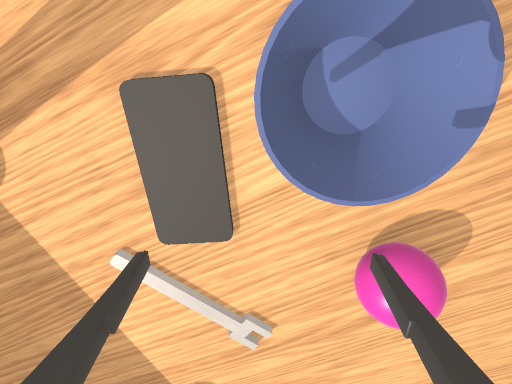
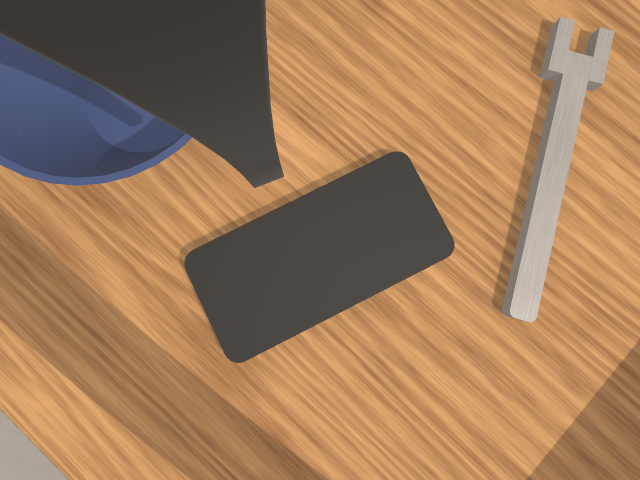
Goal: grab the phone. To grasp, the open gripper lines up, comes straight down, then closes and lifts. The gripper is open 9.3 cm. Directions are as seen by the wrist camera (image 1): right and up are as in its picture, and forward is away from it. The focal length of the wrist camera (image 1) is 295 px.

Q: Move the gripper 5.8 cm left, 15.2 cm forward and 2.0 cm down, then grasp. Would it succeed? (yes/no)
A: no
